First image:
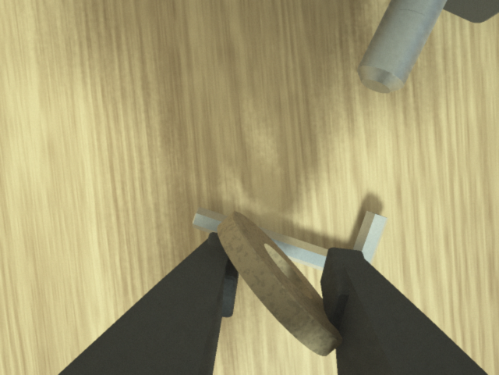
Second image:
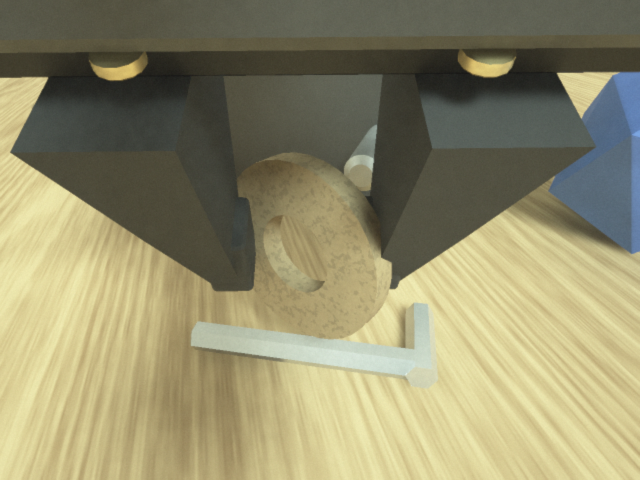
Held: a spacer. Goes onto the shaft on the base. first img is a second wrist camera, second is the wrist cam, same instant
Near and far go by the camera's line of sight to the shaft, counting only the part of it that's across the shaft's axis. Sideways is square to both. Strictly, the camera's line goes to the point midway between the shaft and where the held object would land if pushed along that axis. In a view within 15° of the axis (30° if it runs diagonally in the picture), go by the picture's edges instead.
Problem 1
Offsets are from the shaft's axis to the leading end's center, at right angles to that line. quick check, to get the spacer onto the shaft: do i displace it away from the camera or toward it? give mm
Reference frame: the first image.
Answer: away from the camera, 4 mm

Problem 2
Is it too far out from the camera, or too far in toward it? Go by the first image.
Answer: Too far in toward the camera, 4 mm.

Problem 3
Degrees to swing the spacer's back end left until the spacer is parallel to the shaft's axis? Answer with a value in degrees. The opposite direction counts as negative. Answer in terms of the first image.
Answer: -21

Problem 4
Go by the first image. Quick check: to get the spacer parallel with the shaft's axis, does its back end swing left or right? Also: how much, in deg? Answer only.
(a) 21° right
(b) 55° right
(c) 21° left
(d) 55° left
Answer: a

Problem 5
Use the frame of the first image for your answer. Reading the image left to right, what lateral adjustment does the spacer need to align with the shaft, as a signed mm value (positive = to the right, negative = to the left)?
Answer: -1 mm

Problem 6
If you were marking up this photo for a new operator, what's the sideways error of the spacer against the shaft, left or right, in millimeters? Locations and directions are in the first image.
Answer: Right, 1 mm
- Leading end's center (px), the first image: (287, 270)
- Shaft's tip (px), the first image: (375, 86)
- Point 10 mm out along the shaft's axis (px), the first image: (355, 127)
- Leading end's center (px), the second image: (310, 244)
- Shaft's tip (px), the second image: (360, 175)
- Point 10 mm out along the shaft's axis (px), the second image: (352, 190)
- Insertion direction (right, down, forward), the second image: [0.31, -0.49, 0.81]
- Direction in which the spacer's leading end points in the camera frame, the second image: [0.64, -0.40, 0.66]
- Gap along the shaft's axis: 45 mm
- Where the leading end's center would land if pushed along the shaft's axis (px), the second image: (361, 161)
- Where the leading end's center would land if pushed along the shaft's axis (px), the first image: (381, 82)

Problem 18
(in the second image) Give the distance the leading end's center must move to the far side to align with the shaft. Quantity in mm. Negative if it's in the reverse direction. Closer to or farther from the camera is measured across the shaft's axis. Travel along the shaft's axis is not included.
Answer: +4
